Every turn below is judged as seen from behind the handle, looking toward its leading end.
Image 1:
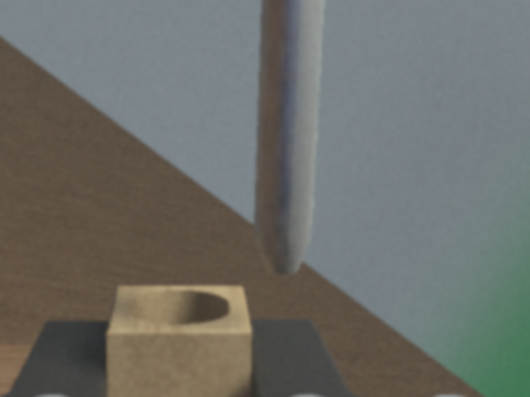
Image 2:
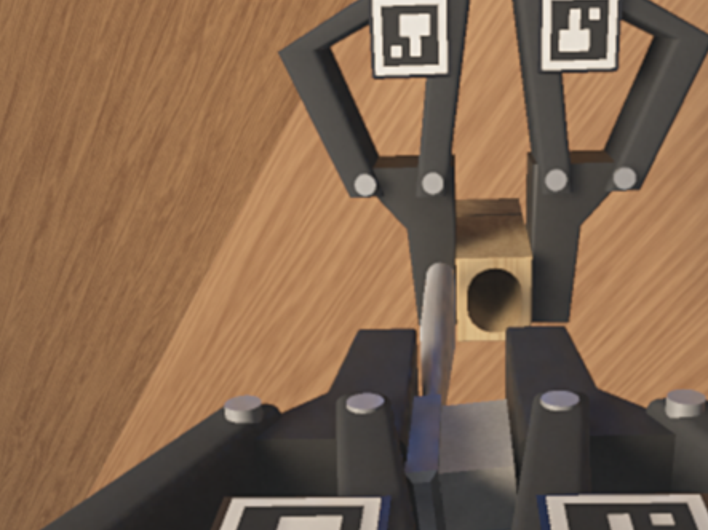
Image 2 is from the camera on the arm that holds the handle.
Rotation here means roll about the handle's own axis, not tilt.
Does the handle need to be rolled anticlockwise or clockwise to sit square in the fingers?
Clockwise
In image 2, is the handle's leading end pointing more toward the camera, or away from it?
Away
